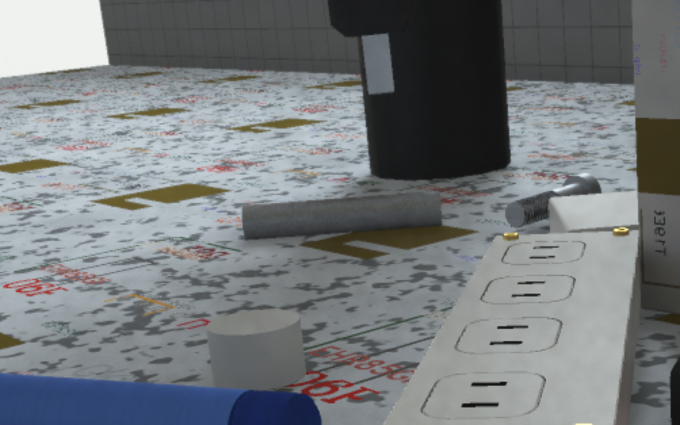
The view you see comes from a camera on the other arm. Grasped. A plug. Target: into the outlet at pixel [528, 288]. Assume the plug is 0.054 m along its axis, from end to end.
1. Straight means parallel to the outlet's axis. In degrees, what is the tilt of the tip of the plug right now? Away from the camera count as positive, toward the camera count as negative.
+7°

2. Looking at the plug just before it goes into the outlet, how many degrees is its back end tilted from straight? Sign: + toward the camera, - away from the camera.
+7°

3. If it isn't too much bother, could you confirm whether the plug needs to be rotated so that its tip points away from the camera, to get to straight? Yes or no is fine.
No

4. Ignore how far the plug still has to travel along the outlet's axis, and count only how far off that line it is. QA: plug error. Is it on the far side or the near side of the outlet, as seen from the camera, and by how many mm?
Far side, 3.5 mm

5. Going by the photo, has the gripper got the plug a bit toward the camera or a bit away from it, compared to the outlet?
A bit away from the camera, 3.5 mm.

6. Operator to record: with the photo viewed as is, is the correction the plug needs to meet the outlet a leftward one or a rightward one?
Rightward

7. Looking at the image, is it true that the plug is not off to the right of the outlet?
Yes
